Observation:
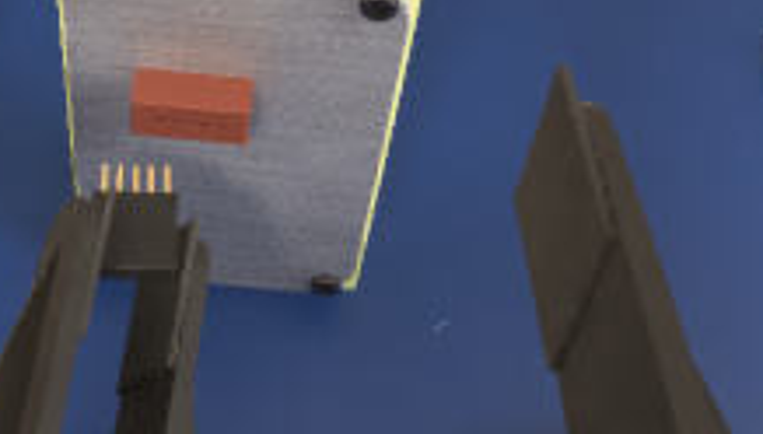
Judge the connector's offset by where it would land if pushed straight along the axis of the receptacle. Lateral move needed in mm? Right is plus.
7.7 mm
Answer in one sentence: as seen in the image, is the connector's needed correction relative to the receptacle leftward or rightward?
Its needed correction is rightward.
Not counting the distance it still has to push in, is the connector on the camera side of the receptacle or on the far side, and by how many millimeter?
On the far side, 3.8 mm.
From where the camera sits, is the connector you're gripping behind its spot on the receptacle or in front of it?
Behind
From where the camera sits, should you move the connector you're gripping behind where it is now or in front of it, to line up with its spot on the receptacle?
In front
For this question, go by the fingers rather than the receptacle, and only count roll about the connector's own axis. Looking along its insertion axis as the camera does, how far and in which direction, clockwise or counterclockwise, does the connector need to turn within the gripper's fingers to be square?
It needs to turn 24.8° clockwise in the fingers.
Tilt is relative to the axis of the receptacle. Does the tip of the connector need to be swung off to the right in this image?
Yes.
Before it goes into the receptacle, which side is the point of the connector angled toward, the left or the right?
It's angled toward the left.
